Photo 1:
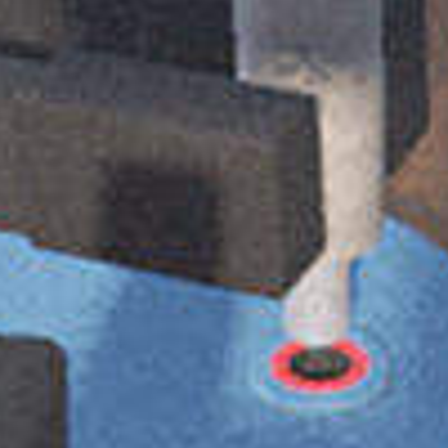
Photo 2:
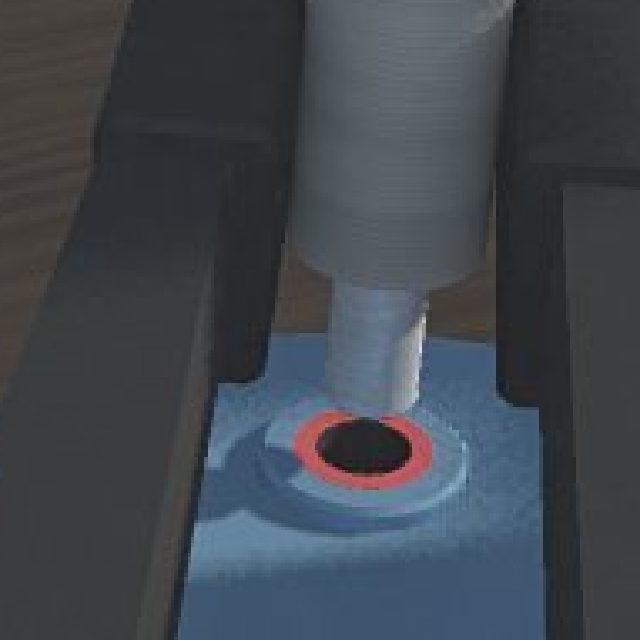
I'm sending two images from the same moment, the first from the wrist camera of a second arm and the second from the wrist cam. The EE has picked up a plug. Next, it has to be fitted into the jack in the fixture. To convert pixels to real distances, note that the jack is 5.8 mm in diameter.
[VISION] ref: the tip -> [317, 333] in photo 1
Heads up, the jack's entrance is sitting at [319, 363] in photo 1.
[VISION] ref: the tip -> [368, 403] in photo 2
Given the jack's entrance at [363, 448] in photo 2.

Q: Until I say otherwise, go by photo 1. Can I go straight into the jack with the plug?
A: Yes. It's lined up and straight, so guide it straight in.
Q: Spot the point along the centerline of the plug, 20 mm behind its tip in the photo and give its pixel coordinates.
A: [311, 132]
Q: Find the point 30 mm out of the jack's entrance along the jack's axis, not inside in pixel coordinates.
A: [314, 55]
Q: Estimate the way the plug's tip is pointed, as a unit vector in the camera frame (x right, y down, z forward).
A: [0.02, 0.83, 0.56]
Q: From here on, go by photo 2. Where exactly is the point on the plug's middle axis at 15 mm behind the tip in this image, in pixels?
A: [392, 177]
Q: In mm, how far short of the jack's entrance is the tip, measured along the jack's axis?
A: 3 mm
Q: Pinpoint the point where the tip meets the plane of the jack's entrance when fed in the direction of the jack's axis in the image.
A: [365, 449]
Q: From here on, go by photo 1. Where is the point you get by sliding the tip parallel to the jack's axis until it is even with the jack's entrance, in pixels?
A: [318, 364]
